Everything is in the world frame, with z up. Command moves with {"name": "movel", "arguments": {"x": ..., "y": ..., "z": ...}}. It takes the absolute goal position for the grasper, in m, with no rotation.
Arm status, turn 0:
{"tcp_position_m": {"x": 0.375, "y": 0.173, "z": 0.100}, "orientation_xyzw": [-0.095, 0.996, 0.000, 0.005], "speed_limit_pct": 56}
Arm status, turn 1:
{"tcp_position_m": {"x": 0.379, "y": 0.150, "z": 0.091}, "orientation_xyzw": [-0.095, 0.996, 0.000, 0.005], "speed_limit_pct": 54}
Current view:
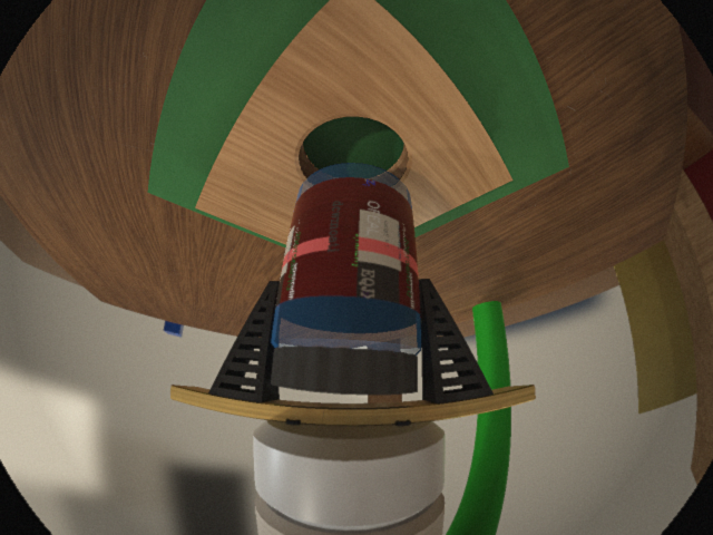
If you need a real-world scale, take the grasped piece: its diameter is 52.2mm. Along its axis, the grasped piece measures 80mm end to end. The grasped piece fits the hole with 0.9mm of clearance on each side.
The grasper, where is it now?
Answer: {"x": 0.379, "y": 0.150, "z": 0.091}

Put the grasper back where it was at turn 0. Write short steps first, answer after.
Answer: Now at {"x": 0.379, "y": 0.150, "z": 0.091}
Move by {"x": -0.004, "y": 0.023, "z": 0.009}
x: 0.379 - 0.004 = 0.375
y: 0.150 + 0.023 = 0.173
z: 0.091 + 0.009 = 0.100
=> {"name": "movel", "arguments": {"x": 0.375, "y": 0.173, "z": 0.100}}
